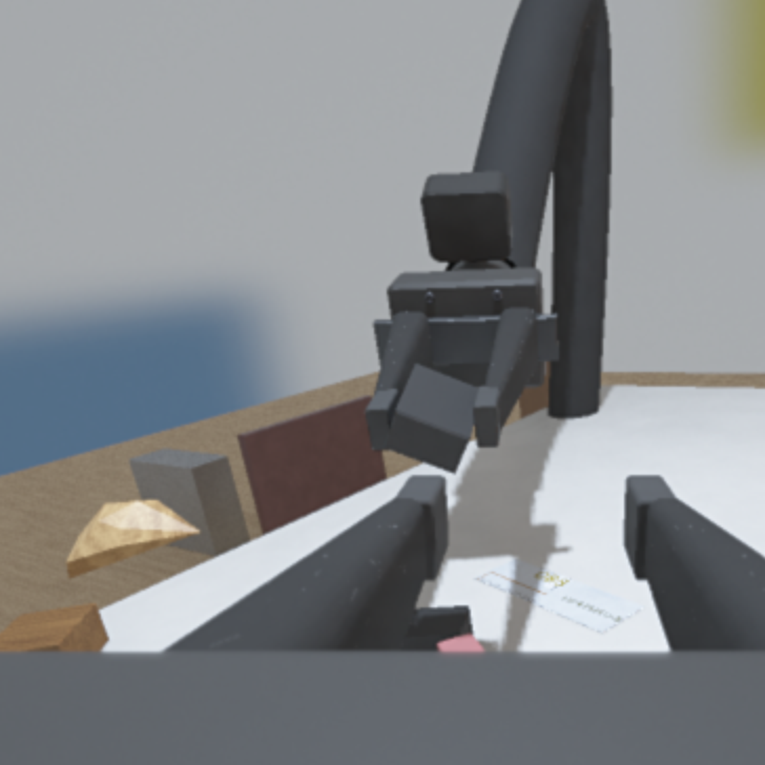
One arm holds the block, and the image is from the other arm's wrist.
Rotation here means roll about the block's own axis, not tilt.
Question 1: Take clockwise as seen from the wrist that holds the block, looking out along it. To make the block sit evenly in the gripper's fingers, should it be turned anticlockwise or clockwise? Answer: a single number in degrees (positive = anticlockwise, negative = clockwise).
-25

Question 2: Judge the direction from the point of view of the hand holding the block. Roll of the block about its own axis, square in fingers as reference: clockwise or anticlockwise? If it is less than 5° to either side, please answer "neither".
Anticlockwise
